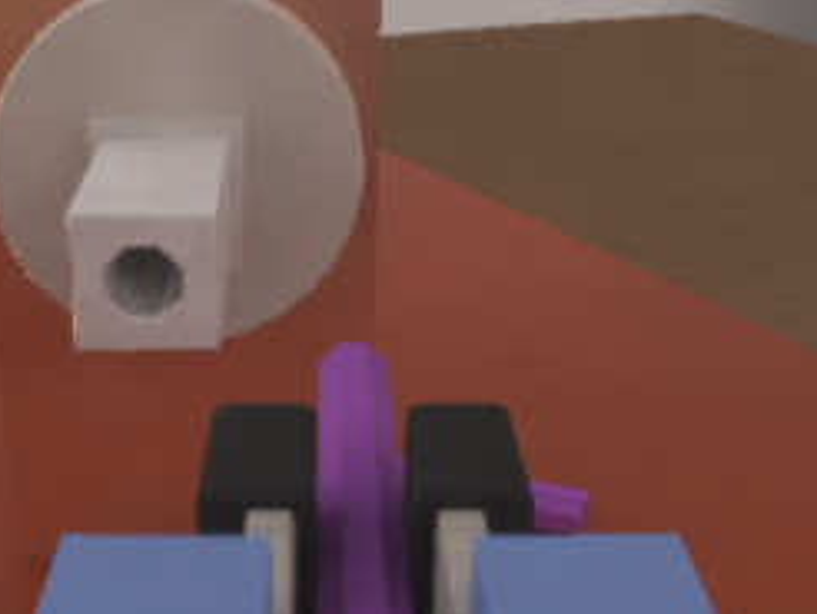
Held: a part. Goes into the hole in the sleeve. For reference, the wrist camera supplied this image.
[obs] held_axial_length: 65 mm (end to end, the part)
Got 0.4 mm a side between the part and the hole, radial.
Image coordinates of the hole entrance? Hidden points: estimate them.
[143, 284]
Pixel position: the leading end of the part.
[353, 374]
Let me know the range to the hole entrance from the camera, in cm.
15.8 cm
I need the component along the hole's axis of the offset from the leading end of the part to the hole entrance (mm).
2.5 mm
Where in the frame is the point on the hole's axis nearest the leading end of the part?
[141, 292]
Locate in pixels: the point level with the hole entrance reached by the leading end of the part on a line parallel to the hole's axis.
[352, 365]
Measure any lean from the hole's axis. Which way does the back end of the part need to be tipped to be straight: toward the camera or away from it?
The back end needs to be tipped away from the camera.
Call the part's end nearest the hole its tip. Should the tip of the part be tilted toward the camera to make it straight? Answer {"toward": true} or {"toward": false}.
{"toward": true}
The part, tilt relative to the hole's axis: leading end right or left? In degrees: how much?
right, 1.5°
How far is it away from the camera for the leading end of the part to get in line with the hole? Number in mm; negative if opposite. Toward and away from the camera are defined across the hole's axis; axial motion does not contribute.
-8.0
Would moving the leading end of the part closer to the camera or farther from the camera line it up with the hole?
closer
